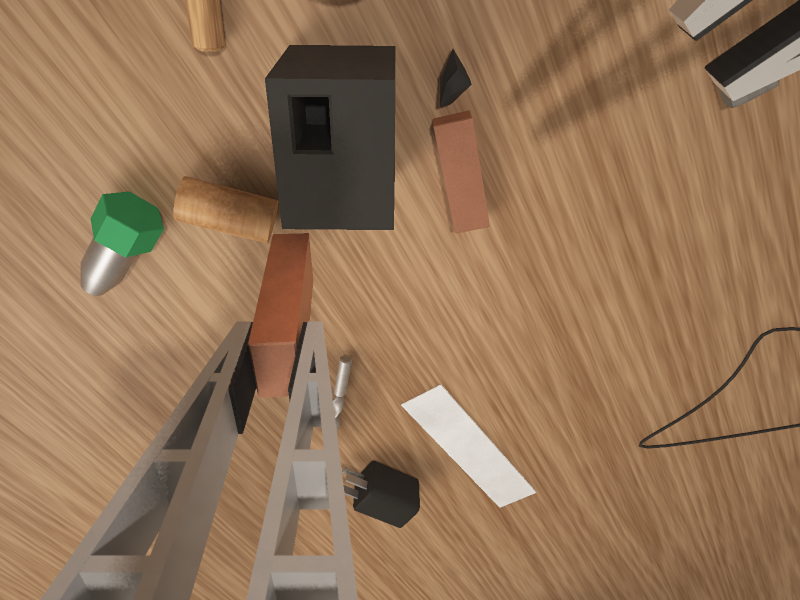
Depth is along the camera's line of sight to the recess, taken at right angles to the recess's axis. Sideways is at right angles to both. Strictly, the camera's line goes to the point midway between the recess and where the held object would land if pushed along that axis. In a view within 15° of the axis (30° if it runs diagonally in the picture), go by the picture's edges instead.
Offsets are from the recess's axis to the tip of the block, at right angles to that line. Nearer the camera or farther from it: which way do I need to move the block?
Nearer the camera.
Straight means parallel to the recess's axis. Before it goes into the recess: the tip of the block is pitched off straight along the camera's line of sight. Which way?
Away from the lens
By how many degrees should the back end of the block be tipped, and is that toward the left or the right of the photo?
4°, toward the left.
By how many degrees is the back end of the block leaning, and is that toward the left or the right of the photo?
4°, toward the right.
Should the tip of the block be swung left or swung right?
It should be swung right.
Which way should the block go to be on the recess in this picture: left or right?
left
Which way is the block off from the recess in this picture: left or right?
right
